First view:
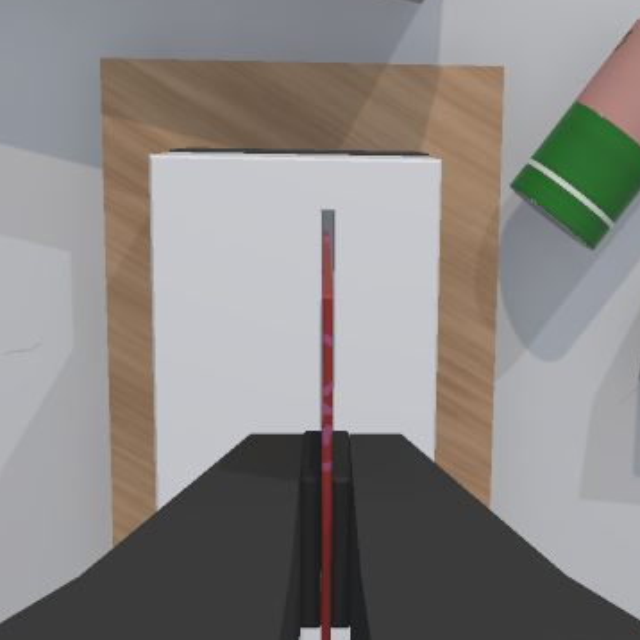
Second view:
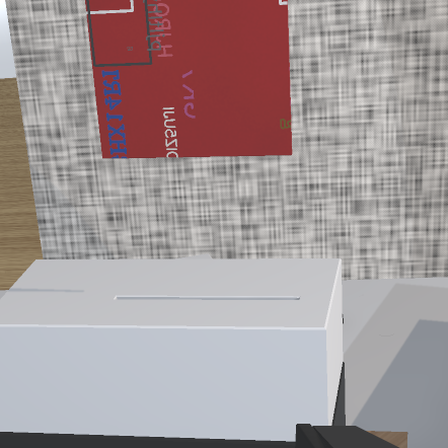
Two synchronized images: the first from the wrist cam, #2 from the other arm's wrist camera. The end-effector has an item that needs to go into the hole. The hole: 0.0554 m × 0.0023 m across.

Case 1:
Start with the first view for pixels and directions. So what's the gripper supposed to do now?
It's lined up and straight, so slide it straight in.
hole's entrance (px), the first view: (327, 357)
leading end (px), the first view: (325, 401)
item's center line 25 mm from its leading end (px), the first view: (325, 437)
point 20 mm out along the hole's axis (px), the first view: (326, 376)
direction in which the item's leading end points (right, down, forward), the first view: [-0.06, -0.19, 0.98]
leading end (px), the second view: (195, 156)
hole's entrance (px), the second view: (205, 297)
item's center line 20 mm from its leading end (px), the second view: (190, 84)
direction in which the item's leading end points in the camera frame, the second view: [0.08, 0.89, 0.46]
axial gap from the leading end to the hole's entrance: 42.4 mm
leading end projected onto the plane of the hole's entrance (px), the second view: (206, 297)
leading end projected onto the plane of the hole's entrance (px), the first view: (325, 356)
